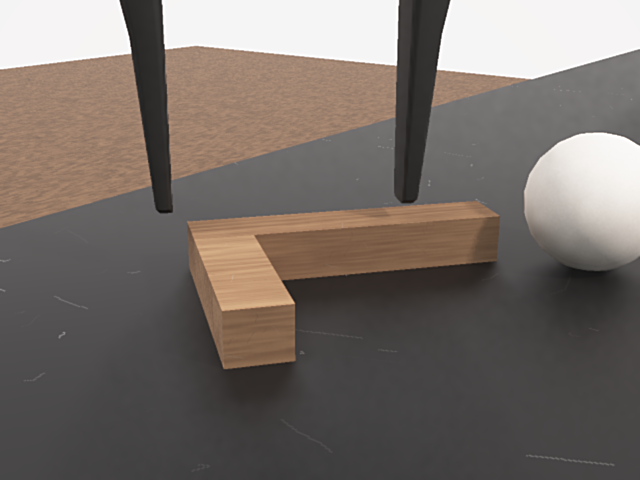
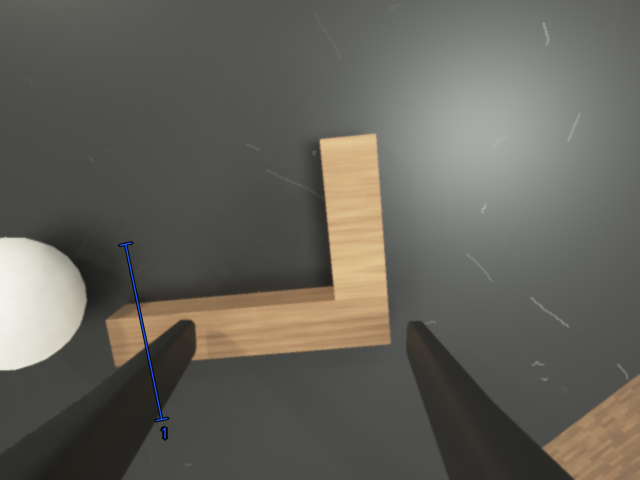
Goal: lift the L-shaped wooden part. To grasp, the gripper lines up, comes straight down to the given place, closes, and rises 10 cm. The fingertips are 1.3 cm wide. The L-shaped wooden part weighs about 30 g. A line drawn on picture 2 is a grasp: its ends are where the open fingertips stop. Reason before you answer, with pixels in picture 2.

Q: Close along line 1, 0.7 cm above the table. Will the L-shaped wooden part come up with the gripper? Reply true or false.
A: Open fingertips: (125, 244) and (161, 419)
Way in: clear.
The fingers overlap it by 0.9 cm from their tips.
Width at the pads: 1.8 cm
Once gripped, the pads press on it head-on.
Weight: about 30 g
Center of mass: (286, 286), 6.0 cm horizontally from the middle of where it's gripped
The pads can hold that.
Answer: true
